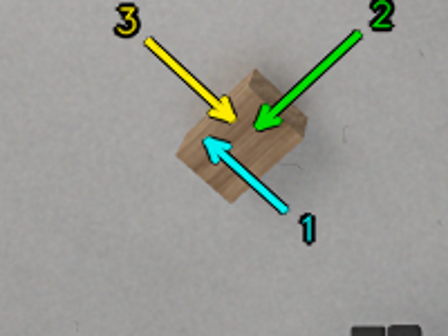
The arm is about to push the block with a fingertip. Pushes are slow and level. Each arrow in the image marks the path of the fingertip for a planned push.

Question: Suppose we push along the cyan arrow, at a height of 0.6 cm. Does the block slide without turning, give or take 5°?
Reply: No
